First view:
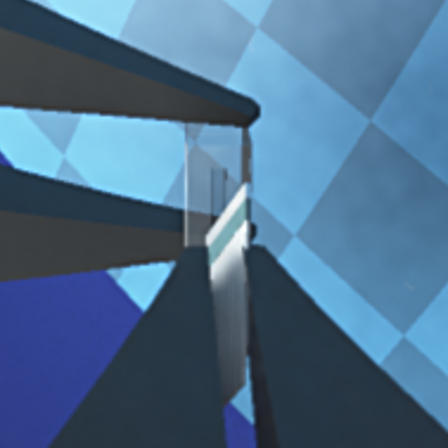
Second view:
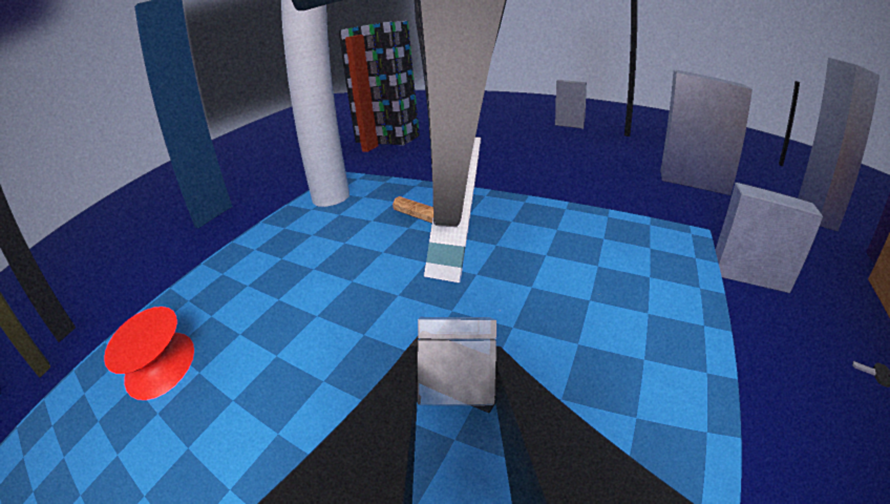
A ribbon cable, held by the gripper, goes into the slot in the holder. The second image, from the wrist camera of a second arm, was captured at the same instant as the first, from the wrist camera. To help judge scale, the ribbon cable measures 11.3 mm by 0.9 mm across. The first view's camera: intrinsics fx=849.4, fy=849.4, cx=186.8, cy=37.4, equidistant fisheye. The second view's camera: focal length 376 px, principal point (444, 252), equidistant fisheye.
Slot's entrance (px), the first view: (219, 206)
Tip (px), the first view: (228, 211)
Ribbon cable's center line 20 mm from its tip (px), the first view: (223, 294)
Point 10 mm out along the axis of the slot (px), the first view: (222, 234)
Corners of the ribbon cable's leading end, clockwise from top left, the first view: (245, 181), (251, 184), (211, 239), (206, 236)
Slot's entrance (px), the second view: (456, 318)
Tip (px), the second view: (441, 279)
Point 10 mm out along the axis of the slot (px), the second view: (456, 282)
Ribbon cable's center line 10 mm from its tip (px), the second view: (447, 244)
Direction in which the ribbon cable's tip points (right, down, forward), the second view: [-0.15, 0.99, -0.02]
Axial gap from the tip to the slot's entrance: 11 mm
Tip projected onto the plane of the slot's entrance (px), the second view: (441, 318)
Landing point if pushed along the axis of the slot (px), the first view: (224, 182)
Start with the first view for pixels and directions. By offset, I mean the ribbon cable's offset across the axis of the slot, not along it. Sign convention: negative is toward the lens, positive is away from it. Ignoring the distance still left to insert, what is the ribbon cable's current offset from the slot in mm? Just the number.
-4
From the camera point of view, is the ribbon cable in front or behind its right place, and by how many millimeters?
In front, 4 mm
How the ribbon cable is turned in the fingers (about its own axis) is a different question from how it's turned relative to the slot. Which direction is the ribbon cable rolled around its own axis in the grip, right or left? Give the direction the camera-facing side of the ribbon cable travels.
Right
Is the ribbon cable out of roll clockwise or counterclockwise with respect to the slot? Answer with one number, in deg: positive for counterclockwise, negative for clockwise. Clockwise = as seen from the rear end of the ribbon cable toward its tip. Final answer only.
-30.0
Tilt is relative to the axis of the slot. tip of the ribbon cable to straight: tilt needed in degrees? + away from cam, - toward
+6.9°
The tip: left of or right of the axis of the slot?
Right
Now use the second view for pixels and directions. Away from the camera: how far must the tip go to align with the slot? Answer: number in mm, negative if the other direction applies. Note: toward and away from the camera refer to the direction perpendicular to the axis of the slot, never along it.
-1
